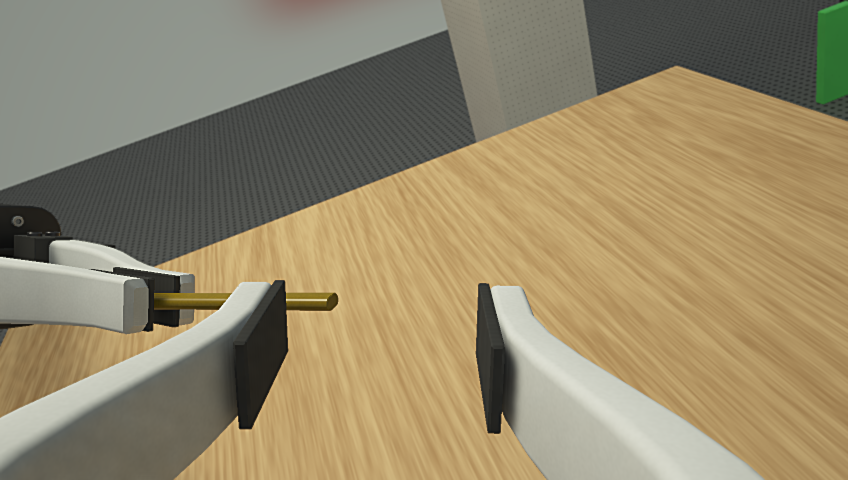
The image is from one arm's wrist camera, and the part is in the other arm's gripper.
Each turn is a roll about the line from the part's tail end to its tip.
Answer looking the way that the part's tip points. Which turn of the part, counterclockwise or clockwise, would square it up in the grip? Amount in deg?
Counterclockwise, 18°

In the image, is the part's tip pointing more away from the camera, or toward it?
Toward

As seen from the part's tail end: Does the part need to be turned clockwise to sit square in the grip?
No

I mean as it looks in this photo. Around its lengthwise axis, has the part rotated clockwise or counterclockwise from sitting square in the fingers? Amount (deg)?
Counterclockwise, 18°
